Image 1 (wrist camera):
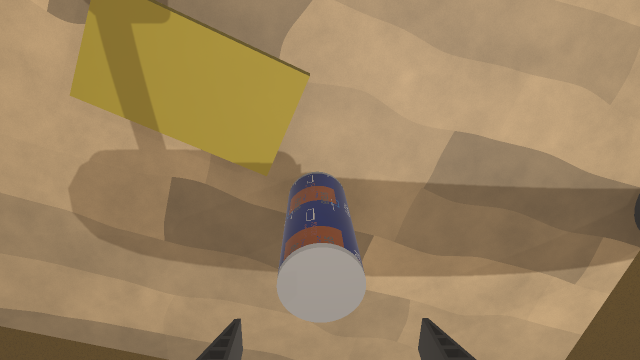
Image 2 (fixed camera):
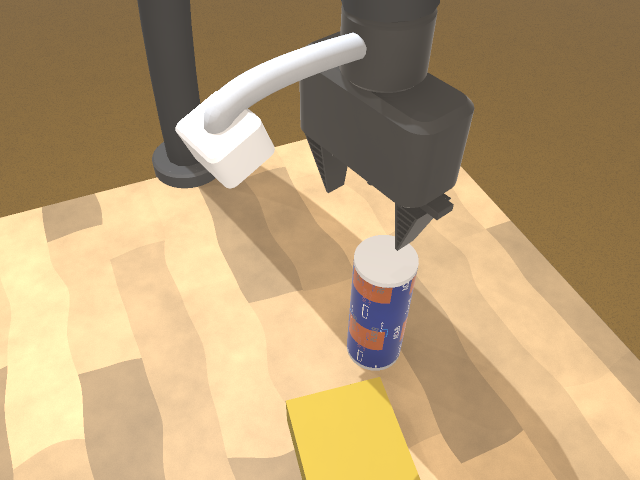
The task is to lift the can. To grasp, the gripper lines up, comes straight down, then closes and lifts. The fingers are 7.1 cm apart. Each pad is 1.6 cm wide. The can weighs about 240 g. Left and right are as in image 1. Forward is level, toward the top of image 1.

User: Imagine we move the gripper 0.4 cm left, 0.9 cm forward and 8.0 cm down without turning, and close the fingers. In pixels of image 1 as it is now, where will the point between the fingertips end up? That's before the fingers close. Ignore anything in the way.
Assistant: (316, 223)

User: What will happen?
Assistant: A finger catches its edge, and pushes it aside.

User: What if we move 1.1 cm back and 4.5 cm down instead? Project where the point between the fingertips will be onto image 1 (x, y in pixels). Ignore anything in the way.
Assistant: (326, 287)

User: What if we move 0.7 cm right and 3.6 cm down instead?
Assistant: (341, 279)

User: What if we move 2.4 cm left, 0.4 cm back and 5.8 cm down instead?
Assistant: (282, 262)
